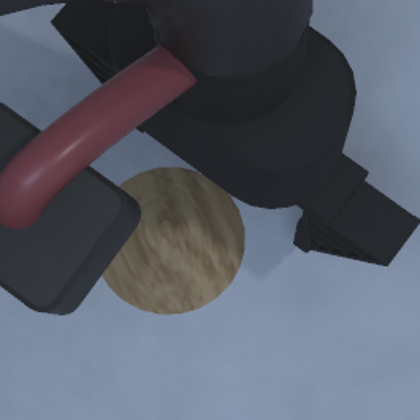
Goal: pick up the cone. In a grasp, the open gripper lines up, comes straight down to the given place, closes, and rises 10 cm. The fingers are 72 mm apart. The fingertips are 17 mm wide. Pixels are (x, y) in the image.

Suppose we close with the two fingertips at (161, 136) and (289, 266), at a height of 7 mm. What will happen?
It slips out as the fingers close.
